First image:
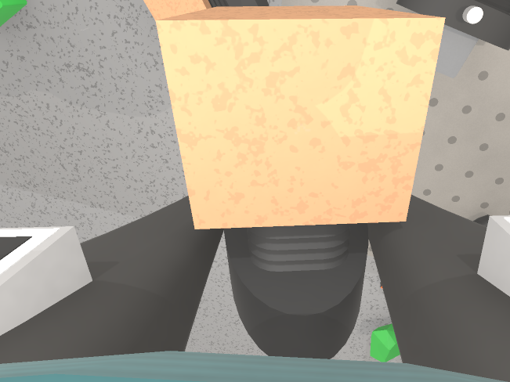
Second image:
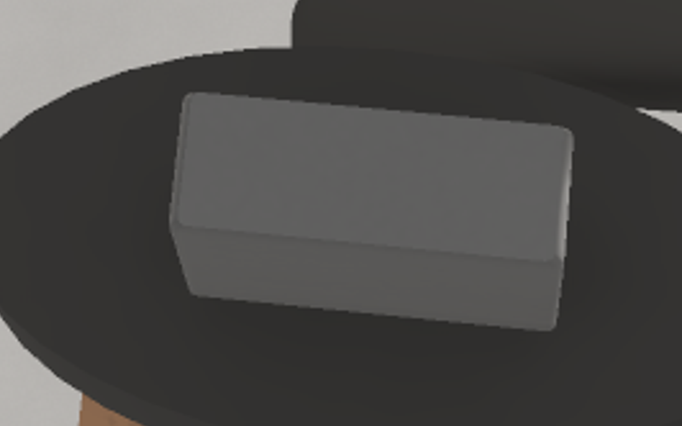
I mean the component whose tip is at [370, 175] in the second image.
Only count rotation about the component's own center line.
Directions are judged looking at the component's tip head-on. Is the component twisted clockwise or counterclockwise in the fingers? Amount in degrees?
4.1° clockwise
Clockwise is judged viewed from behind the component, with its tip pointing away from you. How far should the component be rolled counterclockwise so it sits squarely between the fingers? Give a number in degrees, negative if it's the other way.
-4.1
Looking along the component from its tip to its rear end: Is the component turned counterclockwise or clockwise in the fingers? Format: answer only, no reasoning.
clockwise
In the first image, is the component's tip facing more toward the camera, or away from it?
away
